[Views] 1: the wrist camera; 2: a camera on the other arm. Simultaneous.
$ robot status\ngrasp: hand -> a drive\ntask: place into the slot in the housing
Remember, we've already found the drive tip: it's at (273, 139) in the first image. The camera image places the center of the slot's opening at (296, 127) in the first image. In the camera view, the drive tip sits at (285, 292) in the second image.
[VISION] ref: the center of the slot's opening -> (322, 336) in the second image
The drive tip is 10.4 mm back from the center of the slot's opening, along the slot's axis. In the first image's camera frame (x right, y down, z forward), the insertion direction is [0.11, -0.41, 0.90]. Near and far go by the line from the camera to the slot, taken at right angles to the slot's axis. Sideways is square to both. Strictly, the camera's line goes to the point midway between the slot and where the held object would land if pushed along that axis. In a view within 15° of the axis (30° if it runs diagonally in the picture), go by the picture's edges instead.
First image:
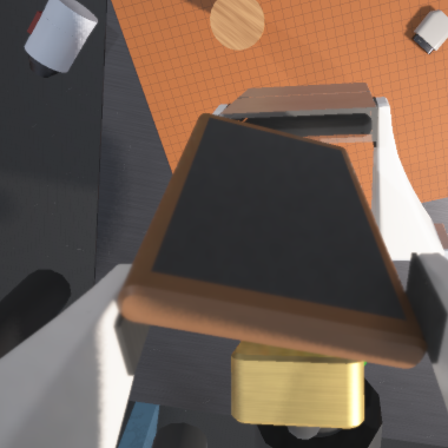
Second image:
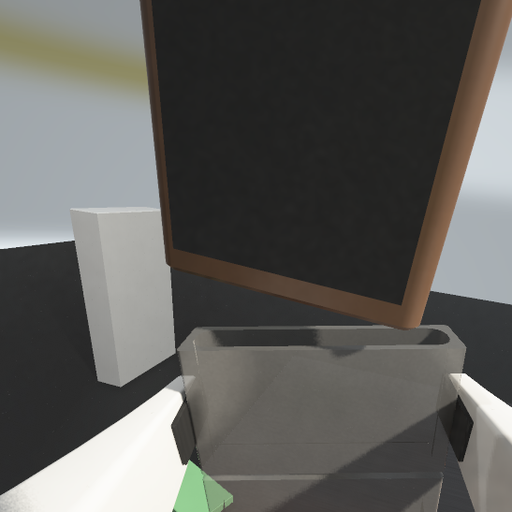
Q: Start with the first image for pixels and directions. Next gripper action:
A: Tilt the drive's back end 9.3° left, pivoting on its tip. Roll it 19.3° counterclockwise, as seen from its back end. Move the drive 6 mm right and 4 mm towards the camera. Then slide it straight in.

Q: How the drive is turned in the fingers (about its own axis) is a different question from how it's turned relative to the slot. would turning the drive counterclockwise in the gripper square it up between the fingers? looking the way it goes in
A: yes
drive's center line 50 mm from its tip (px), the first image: (275, 208)
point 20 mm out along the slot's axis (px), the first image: (291, 142)
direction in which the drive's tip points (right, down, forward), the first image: [-0.03, -0.49, 0.87]
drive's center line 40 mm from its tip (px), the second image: (305, 37)
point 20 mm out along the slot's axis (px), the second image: (321, 242)
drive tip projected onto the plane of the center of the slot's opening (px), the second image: (287, 339)
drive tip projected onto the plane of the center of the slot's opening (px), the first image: (277, 132)

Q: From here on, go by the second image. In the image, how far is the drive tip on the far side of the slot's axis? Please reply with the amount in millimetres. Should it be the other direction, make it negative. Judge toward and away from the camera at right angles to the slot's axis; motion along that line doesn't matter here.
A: -1
